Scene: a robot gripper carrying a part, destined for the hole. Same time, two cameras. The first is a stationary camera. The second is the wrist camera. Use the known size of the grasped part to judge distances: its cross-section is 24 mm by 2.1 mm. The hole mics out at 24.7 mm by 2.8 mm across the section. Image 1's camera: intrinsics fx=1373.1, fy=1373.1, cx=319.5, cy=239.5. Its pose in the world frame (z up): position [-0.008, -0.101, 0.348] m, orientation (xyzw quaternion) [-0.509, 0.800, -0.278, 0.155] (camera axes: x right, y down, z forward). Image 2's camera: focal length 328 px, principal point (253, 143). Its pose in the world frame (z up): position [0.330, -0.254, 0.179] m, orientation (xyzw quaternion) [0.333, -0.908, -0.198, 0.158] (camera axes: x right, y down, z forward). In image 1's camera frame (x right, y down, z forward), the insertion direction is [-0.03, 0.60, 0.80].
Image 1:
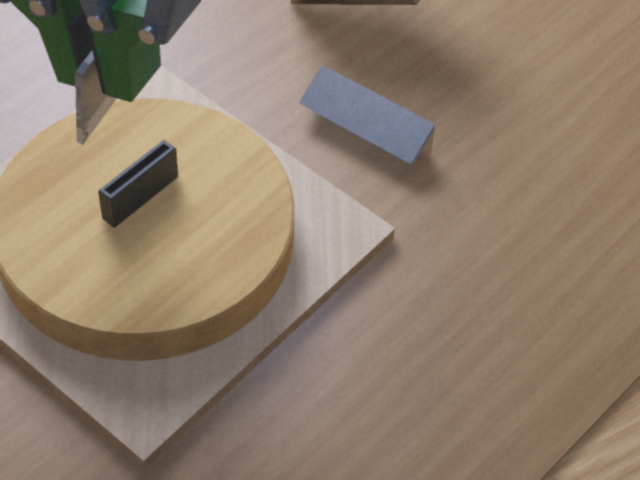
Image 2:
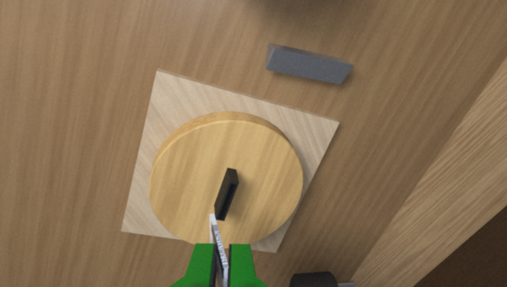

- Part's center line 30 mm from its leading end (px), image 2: (224, 283)
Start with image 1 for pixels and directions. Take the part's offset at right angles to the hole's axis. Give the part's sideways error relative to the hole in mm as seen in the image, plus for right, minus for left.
-8.5 mm
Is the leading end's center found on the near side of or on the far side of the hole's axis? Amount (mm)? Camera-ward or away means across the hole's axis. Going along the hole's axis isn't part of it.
Far side, 4.0 mm
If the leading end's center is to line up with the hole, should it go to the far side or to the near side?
Near side
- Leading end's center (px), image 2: (211, 231)
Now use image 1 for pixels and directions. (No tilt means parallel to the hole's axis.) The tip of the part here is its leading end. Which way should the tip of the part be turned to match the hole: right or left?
Right
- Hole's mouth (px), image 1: (137, 168)
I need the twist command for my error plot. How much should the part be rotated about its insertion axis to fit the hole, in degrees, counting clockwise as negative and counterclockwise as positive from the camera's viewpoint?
-16.3°
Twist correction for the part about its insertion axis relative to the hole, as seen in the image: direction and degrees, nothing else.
clockwise 16.3°
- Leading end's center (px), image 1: (101, 114)
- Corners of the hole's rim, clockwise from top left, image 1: (103, 189), (163, 142), (170, 147), (110, 194)
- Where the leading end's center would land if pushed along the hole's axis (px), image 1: (107, 161)
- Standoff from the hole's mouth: 20.7 mm
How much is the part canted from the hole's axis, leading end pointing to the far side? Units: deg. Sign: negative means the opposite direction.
6.7
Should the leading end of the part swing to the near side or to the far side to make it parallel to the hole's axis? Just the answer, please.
Near side
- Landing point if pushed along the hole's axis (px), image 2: (210, 205)
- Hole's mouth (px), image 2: (226, 202)
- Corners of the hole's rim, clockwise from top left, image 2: (231, 183), (236, 184), (222, 219), (218, 218)
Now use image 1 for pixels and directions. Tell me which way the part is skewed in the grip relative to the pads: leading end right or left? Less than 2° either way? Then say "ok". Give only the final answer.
Left
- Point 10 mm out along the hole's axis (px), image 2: (228, 213)
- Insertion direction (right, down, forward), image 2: [-0.16, -0.46, 0.87]
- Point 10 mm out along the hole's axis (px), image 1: (135, 146)
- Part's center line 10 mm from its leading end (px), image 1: (101, 93)
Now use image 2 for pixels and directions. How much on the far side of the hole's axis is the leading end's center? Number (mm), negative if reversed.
0.8
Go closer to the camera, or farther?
Closer.
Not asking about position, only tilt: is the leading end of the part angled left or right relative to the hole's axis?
Left
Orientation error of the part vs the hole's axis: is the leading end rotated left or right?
Left
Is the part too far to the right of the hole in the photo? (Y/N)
N
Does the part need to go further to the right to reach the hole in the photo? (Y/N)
Y
